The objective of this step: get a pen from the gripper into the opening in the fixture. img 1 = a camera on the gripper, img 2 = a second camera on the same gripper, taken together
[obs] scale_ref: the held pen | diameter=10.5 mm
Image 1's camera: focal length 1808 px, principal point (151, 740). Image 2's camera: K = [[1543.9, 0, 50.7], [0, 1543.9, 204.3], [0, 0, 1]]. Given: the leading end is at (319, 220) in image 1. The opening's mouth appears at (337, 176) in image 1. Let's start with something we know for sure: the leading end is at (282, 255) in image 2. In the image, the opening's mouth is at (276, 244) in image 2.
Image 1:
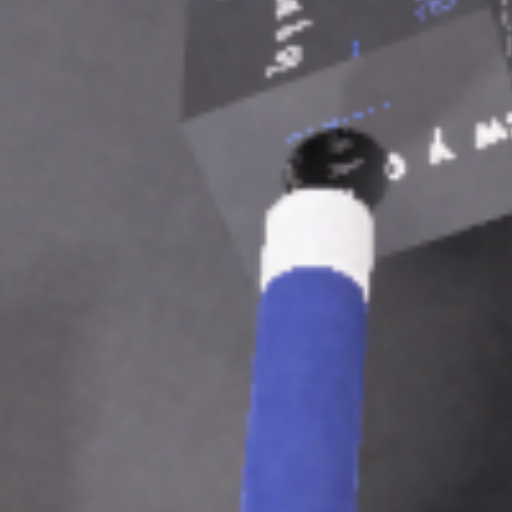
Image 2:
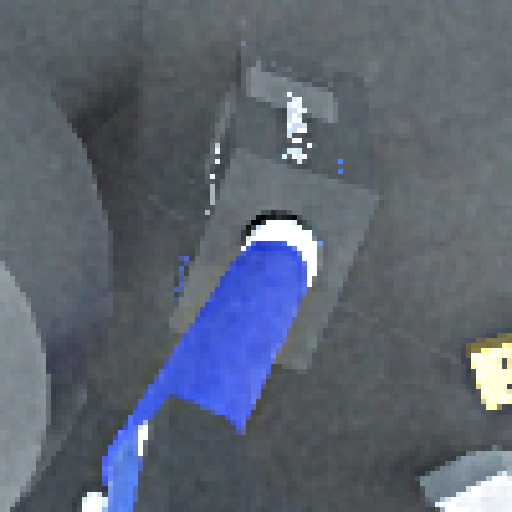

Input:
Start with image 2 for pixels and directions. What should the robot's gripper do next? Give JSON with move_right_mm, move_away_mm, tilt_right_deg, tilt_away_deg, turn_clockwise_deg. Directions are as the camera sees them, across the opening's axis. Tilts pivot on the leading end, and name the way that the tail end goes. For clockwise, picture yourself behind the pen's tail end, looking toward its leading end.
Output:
{"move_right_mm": -0.9, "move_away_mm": 1.8, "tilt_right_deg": 8, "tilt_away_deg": 12, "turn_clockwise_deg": 0}
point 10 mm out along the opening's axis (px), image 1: (340, 230)
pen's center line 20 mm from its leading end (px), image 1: (308, 377)
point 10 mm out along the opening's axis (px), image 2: (276, 274)
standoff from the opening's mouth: 0.0073 m
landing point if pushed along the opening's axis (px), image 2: (282, 233)
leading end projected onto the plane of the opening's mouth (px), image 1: (318, 181)

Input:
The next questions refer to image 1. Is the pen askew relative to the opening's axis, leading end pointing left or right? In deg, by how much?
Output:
4.7° right
